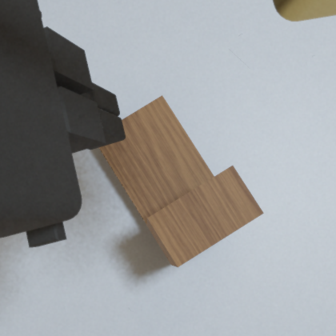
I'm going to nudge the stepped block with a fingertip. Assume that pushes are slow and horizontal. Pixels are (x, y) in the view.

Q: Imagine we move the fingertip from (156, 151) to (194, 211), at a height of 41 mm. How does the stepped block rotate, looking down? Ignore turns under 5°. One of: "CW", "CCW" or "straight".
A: straight

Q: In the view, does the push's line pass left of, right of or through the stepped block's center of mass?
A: Through it

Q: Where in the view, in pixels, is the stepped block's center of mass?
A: (184, 201)
